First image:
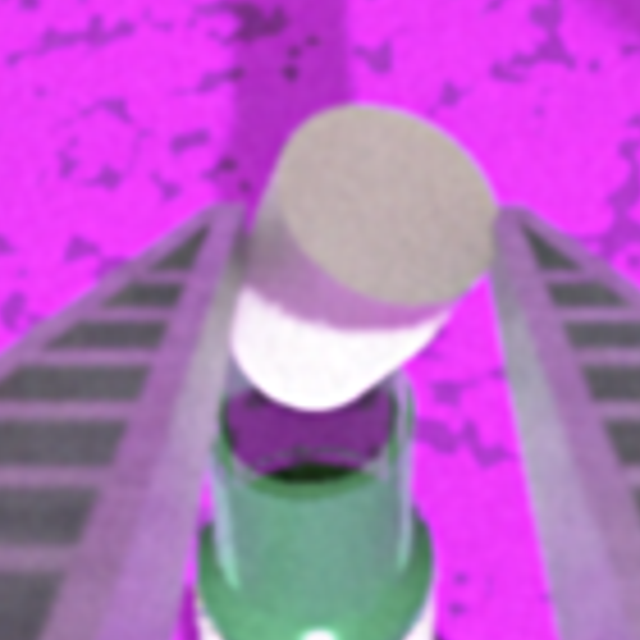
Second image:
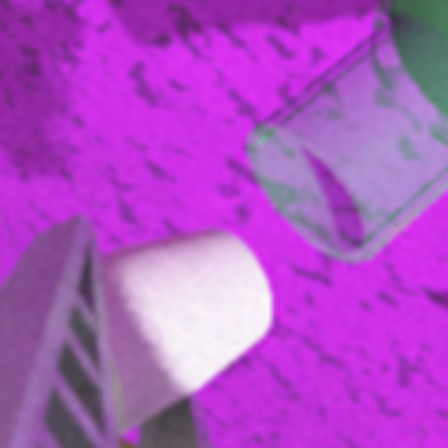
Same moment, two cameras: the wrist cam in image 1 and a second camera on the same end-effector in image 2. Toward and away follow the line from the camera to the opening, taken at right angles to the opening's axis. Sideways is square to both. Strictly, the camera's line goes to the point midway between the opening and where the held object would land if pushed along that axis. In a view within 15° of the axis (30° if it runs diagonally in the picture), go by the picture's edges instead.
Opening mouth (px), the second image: (308, 194)
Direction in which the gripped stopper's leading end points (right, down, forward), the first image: [-0.33, 0.59, 0.73]
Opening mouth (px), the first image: (308, 406)

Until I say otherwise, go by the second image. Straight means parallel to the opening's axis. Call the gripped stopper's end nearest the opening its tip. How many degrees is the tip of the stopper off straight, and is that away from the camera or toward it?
17°, away from the camera

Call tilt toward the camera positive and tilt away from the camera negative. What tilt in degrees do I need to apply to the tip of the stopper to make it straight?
+17°

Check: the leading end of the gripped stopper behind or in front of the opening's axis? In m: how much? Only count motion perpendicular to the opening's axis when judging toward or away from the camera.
In front, 0.004 m

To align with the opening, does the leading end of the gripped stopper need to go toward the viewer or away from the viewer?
Away

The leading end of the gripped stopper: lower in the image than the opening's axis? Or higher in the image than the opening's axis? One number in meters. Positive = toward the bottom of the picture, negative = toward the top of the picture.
0.002

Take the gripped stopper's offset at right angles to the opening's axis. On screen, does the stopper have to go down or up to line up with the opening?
Up
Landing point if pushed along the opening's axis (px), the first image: (310, 442)

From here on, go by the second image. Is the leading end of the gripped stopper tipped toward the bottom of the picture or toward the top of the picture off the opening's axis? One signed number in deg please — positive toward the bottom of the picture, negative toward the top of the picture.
13
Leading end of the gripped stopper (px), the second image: (227, 284)
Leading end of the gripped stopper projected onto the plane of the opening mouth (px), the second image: (329, 197)
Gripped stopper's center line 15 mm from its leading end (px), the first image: (352, 260)
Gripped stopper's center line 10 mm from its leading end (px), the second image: (169, 312)
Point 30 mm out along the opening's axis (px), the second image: (151, 327)
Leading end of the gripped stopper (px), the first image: (305, 334)
